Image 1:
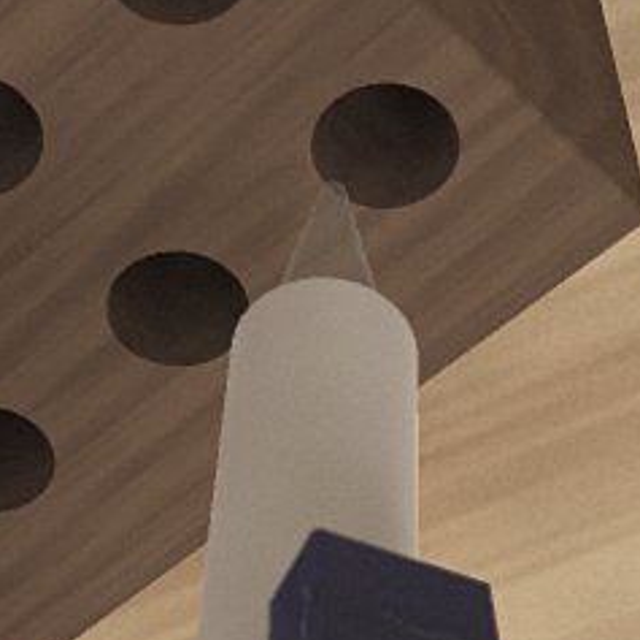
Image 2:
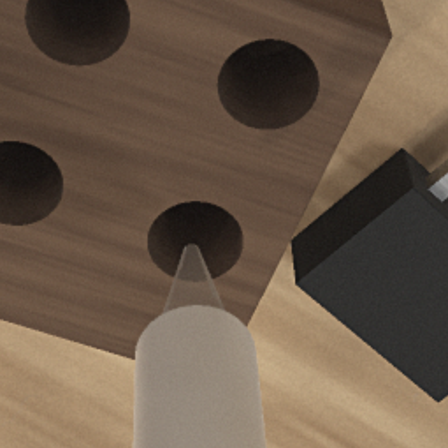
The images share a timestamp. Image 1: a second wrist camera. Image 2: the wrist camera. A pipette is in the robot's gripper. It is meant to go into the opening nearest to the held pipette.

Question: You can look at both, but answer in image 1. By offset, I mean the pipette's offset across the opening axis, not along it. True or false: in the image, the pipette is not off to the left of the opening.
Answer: False
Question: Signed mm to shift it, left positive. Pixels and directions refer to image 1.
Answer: -4.6 mm
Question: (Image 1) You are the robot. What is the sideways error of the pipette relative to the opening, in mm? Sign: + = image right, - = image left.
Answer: -4.6 mm
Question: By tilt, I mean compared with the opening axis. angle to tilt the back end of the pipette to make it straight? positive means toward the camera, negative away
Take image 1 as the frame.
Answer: -2°
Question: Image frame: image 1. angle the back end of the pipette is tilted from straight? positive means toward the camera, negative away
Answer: +2°
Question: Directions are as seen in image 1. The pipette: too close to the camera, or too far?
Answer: Too close
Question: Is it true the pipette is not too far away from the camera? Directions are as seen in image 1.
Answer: Yes
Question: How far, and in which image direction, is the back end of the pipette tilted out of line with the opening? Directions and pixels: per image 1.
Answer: 2° to the left
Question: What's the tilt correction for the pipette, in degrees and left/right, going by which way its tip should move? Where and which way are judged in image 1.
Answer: 2° left
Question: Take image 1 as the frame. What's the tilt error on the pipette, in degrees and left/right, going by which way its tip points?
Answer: 2° right
